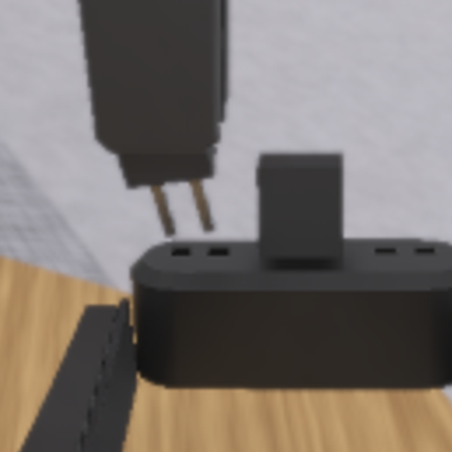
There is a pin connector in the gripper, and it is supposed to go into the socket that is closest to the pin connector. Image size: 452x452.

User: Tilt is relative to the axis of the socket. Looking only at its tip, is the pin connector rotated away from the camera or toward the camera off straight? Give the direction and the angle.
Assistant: Away from the camera, 18°

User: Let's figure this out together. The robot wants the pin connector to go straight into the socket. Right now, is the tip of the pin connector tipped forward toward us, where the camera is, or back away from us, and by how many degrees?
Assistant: Back away from us, 18 degrees.

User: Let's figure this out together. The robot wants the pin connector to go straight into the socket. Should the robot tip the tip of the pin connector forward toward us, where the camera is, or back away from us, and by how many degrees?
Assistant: Forward toward us, 18 degrees.

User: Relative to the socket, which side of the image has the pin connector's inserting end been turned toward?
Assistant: Right

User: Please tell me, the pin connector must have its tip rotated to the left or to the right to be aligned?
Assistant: To the left.

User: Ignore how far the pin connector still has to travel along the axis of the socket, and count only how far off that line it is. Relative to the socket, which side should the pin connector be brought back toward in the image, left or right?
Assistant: Right
